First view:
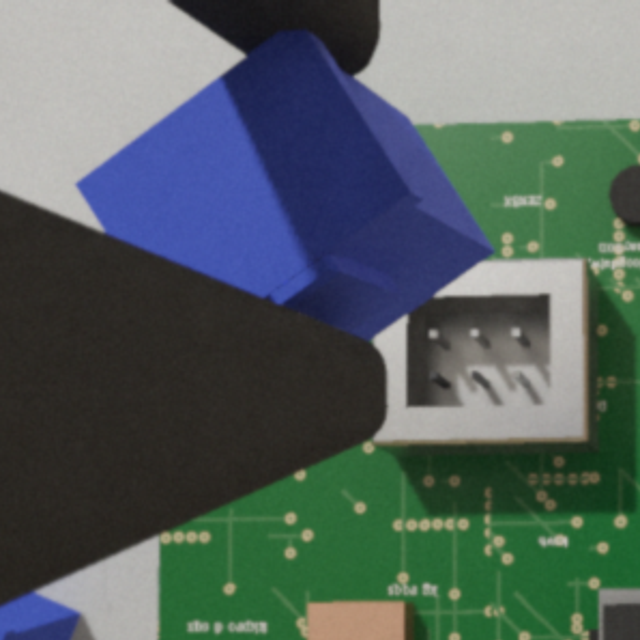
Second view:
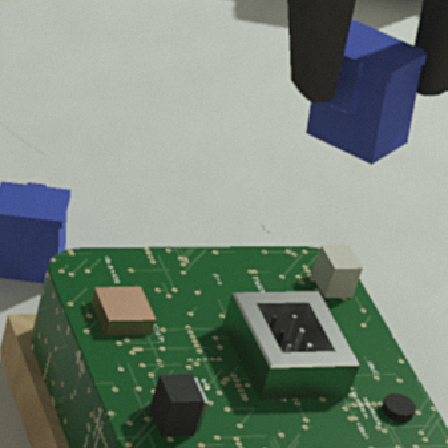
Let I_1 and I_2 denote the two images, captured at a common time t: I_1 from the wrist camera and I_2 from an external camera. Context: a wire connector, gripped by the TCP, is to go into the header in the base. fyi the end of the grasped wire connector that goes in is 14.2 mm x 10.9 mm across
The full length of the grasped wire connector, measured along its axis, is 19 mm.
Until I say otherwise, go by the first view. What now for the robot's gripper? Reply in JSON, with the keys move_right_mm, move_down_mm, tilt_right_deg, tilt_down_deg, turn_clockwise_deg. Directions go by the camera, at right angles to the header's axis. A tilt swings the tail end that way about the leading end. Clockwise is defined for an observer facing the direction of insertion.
{"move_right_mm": -2.8, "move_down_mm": -2.5, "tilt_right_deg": 5, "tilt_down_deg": -6, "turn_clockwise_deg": 32}
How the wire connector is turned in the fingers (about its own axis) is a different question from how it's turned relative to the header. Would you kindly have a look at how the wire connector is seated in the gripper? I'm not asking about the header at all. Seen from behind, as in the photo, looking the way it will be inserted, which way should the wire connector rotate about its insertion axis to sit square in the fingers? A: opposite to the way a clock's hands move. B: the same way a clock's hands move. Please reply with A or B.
B
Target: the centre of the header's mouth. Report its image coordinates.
(478, 350)
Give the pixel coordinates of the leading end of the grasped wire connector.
(368, 245)
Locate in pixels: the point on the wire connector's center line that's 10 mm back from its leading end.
(306, 217)
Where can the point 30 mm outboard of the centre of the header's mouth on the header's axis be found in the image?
(393, 271)
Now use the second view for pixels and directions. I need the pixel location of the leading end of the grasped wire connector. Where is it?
(356, 139)
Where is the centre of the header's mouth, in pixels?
(295, 327)
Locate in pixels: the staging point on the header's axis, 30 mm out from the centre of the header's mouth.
(339, 201)
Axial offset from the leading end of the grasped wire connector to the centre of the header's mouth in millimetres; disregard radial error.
46 mm
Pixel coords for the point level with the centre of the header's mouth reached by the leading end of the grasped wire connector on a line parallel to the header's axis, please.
(288, 336)
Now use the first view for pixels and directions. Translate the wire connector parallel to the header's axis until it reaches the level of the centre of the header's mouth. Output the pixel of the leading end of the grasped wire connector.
(505, 374)
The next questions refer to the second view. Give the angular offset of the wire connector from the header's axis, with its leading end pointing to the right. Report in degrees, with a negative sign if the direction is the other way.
+8
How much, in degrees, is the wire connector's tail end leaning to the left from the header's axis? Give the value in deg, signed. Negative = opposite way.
+8
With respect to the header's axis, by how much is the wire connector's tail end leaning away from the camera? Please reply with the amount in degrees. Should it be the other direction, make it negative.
+1
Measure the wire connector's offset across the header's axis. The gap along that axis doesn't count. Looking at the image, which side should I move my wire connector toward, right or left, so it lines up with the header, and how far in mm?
Right, 1 mm
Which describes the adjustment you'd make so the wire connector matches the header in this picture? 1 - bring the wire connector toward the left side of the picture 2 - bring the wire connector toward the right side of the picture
2
